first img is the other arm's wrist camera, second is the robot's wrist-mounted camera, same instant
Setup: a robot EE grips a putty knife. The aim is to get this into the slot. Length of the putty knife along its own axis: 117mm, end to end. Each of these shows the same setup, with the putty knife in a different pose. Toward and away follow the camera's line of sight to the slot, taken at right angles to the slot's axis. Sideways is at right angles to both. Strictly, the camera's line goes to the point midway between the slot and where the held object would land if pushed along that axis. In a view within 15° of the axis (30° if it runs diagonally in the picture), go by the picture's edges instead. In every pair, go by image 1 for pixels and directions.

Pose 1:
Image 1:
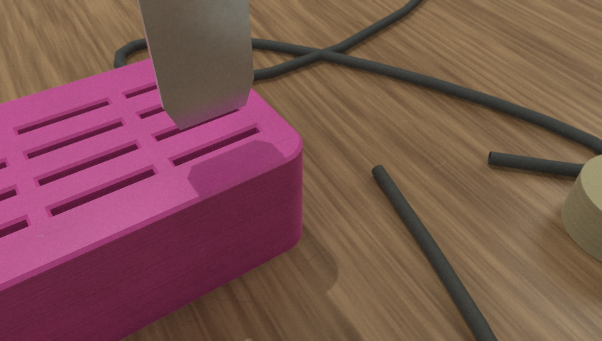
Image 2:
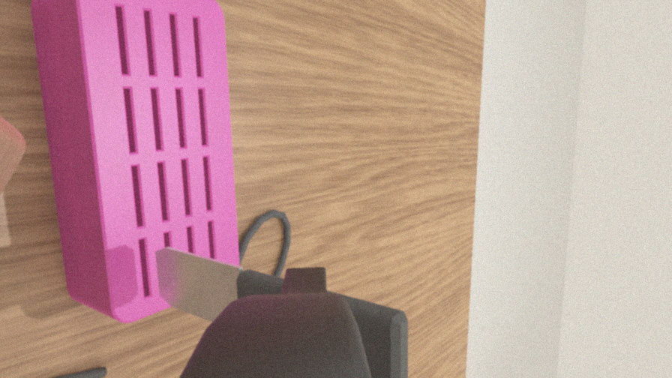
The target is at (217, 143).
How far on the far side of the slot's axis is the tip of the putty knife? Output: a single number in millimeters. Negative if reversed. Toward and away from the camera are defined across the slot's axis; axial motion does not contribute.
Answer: 0.0

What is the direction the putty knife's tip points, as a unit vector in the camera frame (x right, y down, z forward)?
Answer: [-0.01, 0.72, 0.69]

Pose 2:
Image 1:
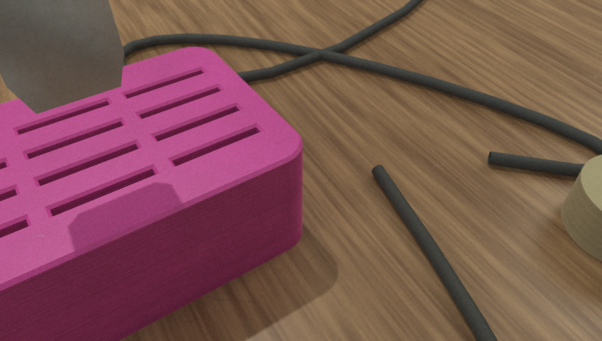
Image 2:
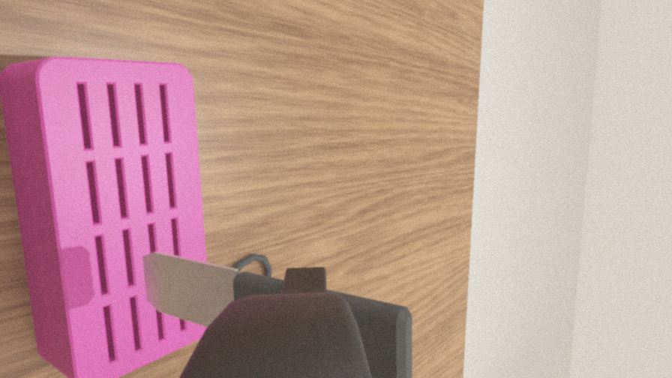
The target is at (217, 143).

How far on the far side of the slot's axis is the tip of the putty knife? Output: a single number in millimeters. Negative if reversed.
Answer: -0.7

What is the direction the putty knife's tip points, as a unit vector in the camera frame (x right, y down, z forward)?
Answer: [0.05, 0.77, 0.63]

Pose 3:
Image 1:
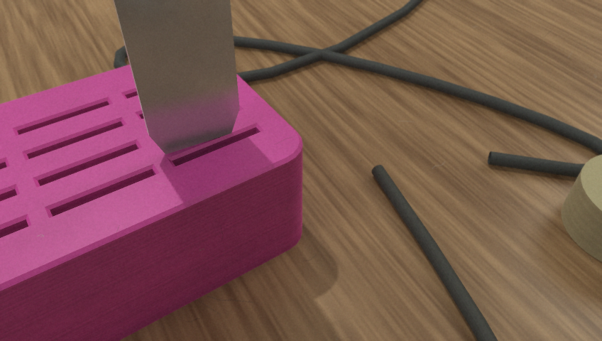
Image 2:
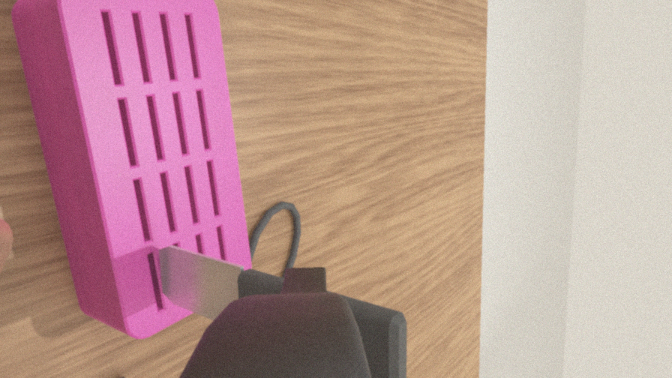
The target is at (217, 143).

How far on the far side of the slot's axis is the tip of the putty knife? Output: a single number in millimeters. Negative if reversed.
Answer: 1.4

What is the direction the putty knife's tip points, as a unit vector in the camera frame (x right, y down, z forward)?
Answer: [-0.02, 0.71, 0.70]

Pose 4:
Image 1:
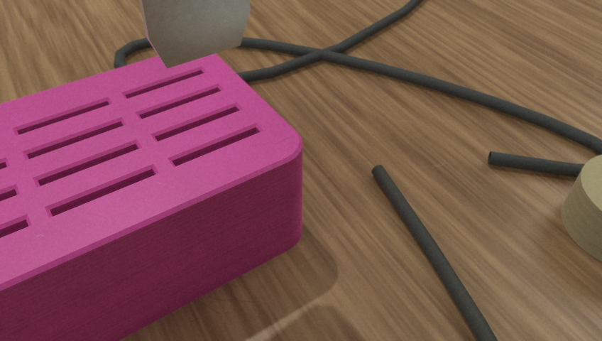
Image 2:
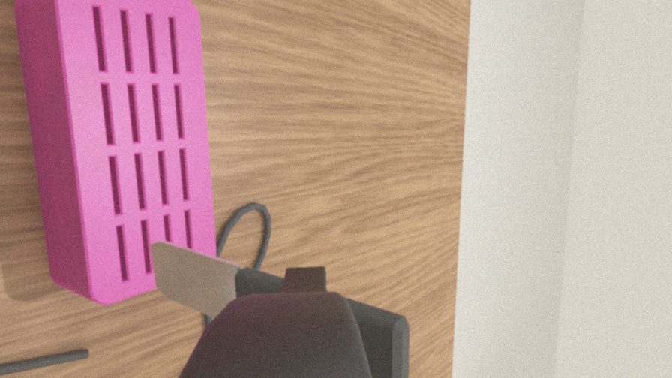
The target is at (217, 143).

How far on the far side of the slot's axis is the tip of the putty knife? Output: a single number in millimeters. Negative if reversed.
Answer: -3.5

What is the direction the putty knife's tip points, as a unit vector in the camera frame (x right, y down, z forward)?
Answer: [-0.04, 0.75, 0.66]

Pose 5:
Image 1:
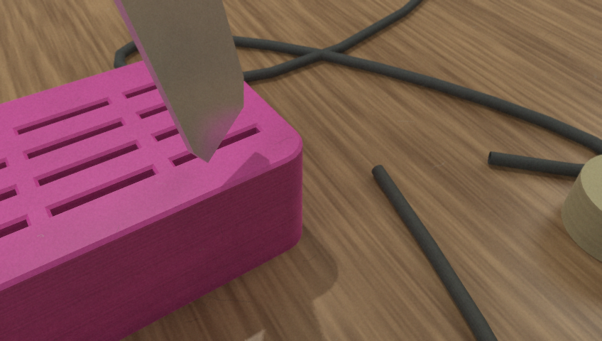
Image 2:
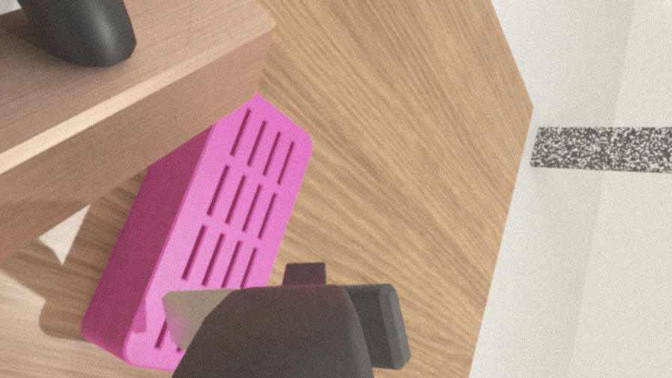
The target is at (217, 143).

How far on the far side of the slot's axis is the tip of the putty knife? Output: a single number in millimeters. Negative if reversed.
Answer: -7.7

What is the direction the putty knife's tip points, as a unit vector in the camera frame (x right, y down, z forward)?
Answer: [0.10, 0.56, 0.82]

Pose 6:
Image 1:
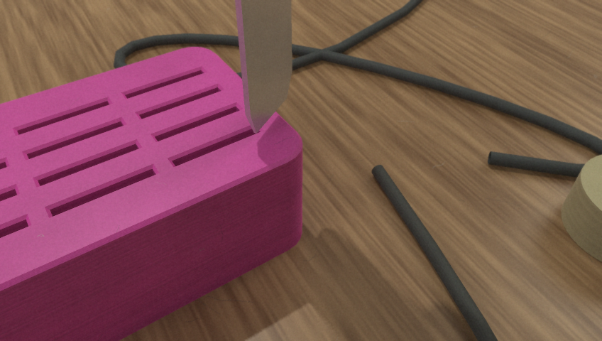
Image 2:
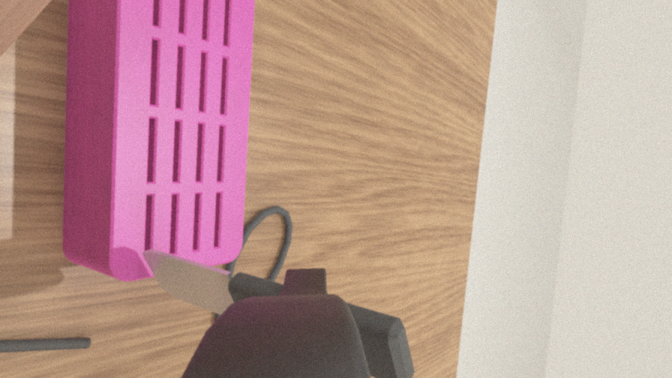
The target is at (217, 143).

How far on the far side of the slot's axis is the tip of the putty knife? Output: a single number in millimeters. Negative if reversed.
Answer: 8.0

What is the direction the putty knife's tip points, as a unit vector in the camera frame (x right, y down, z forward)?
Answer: [-0.01, 0.74, 0.67]
